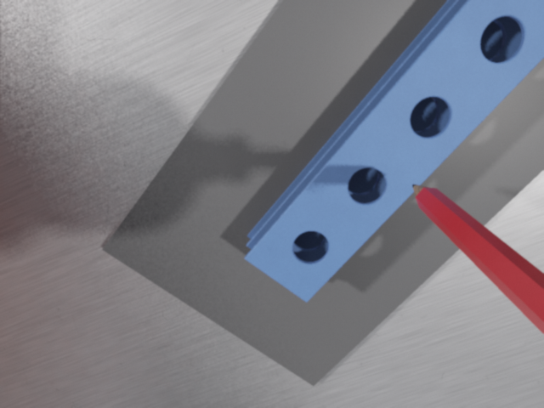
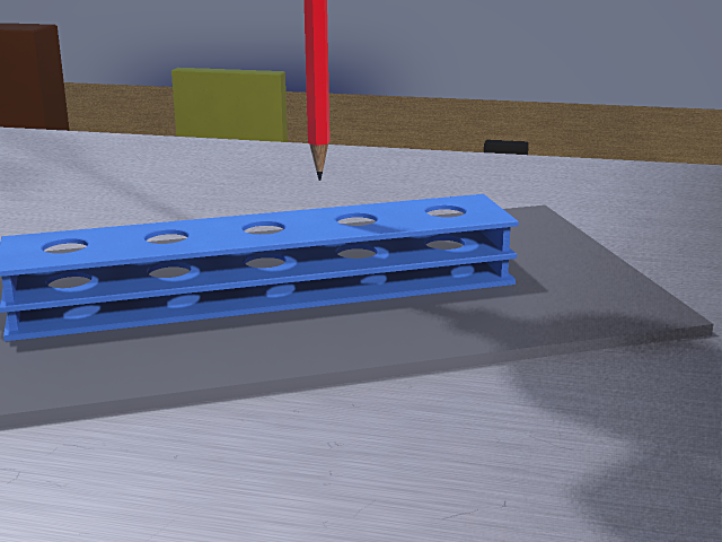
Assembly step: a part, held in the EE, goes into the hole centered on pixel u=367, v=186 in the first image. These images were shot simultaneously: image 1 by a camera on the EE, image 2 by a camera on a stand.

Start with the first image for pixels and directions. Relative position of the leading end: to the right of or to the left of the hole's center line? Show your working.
Leading end at [413, 185], hole at [367, 186]
Gap along the axis ≈ 15.3 mm
Pushed straight in, it lands at [401, 174]
Its miss has a component of 33.2 px to the right
Scale that way ≈ 2.26 px/mm
Offset = 33.2 / 2.26 = 14.7 mm
Answer: right
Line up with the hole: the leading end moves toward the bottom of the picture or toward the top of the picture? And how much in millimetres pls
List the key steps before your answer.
Leading end at [413, 185], hole at [367, 186]
Gap along the axis ≈ 15.3 mm
Pushed straight in, it lands at [401, 174]
Its miss has a component of 11.9 px toward the top of the picture
Scale that way ≈ 2.18 px/mm
Offset = 11.9 / 2.18 = 5.5 mm
Answer: down, 5.5 mm
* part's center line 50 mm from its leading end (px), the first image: [470, 237]
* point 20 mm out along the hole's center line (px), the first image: [378, 201]
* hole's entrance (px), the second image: [356, 218]
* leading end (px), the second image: [319, 180]
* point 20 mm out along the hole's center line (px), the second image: [356, 171]
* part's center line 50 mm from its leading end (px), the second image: [316, 57]
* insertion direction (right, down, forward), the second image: [0.01, 0.93, 0.37]
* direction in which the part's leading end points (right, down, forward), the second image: [0.01, 0.93, 0.37]
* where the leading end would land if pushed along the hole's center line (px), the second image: [320, 215]
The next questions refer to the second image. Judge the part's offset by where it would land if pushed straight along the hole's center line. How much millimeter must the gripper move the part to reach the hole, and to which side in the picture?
14.9 mm to the right
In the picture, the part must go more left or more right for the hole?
More right
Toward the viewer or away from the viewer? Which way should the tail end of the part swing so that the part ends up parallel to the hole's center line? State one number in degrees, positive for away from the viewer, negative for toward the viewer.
0
